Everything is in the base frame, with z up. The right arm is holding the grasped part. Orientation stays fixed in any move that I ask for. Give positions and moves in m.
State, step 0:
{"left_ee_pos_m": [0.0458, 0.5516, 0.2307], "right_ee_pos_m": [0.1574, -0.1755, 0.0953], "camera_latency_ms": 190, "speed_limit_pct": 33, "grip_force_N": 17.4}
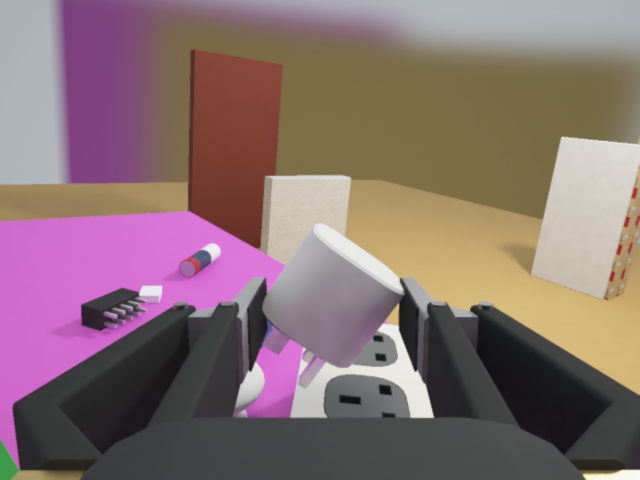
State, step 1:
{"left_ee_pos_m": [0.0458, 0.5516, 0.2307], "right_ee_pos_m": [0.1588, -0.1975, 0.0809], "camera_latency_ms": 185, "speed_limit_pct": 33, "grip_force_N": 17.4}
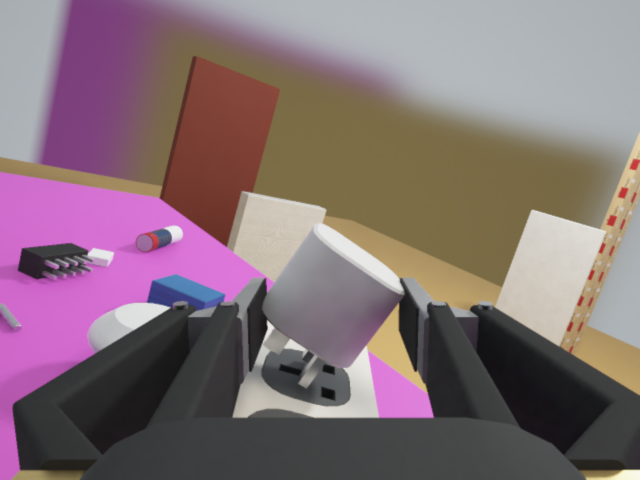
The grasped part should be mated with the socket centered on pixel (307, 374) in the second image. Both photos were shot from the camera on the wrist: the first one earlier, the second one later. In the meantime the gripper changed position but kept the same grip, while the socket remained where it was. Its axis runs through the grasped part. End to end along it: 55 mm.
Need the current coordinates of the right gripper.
[0.1588, -0.1975, 0.0809]
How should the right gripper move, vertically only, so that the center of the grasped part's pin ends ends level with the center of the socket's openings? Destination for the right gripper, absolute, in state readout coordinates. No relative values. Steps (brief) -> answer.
Now at [0.1588, -0.1975, 0.0809]
Move by [0.0000, 0.0000, -0.0051]
x: 0.1588 + 0.0000 = 0.1588
y: -0.1975 + 0.0000 = -0.1975
z: 0.0809 - 0.0051 = 0.0758
=> [0.1588, -0.1975, 0.0758]
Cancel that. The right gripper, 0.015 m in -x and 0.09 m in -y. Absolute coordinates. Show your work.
Now at [0.1588, -0.1975, 0.0809]
Move by [-0.0150, -0.0900, 0.0000]
x: 0.1588 - 0.0150 = 0.1438
y: -0.1975 - 0.0900 = -0.2875
z: 0.0809 + 0.0000 = 0.0809
=> [0.1438, -0.2875, 0.0809]
